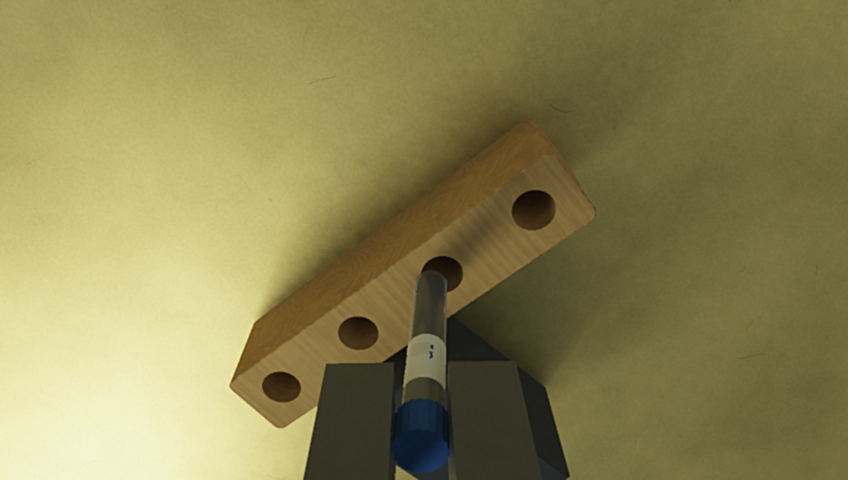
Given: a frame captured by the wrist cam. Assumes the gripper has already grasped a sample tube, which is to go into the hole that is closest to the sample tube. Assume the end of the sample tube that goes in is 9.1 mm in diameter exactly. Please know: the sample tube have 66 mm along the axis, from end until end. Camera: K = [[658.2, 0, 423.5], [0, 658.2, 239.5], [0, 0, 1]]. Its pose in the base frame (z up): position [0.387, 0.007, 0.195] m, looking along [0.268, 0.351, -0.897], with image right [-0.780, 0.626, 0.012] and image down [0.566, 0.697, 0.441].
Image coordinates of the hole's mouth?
[442, 274]

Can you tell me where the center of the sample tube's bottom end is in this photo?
[431, 282]

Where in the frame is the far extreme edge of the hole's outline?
[443, 292]

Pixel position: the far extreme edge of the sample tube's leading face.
[432, 295]

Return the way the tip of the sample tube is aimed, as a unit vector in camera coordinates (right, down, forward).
[0.04, -0.44, 0.90]

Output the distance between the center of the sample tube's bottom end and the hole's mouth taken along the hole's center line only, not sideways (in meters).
0.0004 m

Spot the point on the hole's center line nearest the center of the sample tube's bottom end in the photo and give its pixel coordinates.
[442, 275]

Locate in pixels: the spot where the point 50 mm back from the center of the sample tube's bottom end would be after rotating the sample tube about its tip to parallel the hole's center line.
[436, 399]

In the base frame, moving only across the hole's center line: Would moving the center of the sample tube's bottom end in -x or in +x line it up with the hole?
-x

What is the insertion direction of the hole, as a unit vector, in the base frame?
[0.00, 0.00, -1.00]

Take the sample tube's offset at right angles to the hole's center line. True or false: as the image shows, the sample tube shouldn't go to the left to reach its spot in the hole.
True

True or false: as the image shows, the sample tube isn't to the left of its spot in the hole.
False

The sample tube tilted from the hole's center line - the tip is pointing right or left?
right

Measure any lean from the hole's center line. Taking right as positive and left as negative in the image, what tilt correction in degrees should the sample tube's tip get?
-3.1°

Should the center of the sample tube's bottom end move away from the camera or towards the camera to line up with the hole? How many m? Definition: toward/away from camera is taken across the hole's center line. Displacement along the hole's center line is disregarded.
towards, 0.0022 m

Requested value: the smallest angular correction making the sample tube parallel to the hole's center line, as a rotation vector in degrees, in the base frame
[-2, -2, 0]
